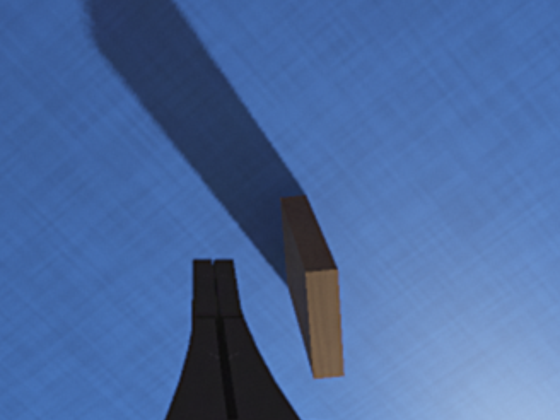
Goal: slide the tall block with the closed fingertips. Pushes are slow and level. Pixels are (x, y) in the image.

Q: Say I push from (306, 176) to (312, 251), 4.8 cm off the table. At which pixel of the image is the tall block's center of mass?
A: (309, 279)

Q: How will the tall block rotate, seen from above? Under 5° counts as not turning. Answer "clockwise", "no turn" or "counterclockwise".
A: no turn
